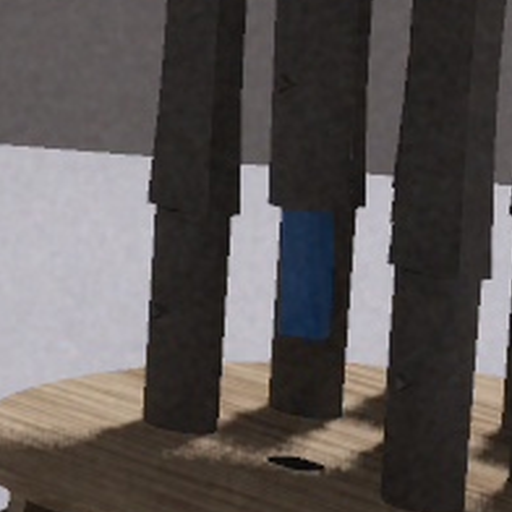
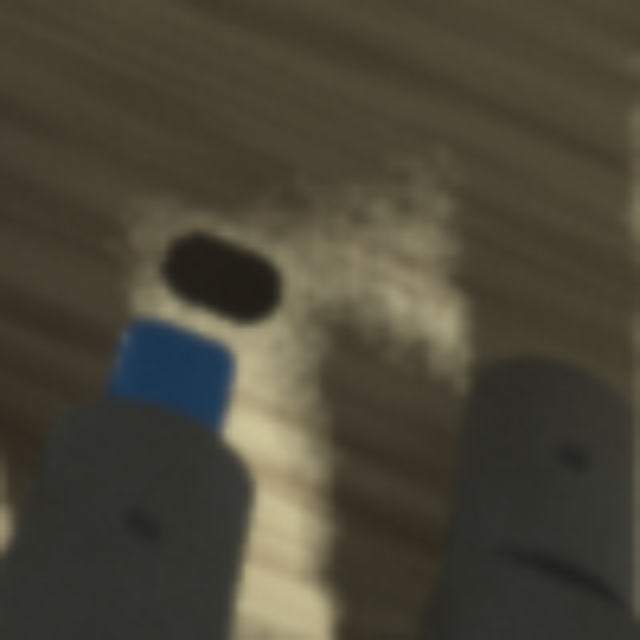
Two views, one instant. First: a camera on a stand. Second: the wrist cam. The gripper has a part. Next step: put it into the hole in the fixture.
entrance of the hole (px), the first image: [296, 463]
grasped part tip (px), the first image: [303, 334]
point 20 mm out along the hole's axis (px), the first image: [308, 280]
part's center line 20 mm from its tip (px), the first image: [311, 146]
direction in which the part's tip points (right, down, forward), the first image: [-0.04, 0.99, 0.13]
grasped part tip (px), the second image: [178, 357]
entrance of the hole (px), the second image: [222, 278]
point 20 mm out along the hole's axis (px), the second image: [172, 423]
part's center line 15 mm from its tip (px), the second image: [147, 484]
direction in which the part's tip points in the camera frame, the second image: [0.00, -0.20, 0.98]
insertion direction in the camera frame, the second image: [0.04, -0.19, 0.98]
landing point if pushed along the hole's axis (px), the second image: [214, 258]
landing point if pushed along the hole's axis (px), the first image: [294, 465]
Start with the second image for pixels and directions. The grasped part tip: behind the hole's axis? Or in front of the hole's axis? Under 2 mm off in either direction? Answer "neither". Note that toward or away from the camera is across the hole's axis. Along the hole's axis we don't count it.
neither
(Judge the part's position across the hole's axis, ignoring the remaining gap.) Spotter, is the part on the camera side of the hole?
Yes
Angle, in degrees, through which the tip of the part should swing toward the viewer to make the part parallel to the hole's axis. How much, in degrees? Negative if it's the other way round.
0
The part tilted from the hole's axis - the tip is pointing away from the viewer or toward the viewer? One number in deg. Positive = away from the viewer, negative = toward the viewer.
0
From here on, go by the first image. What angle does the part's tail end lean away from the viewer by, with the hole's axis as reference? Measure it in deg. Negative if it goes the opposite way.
2
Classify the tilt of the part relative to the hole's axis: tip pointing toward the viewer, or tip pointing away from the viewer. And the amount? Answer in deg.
2° toward
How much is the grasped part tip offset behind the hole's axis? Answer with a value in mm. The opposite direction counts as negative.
-1.2
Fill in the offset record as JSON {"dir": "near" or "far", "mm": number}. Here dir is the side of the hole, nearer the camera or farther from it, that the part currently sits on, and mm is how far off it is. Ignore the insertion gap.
{"dir": "near", "mm": 1.2}
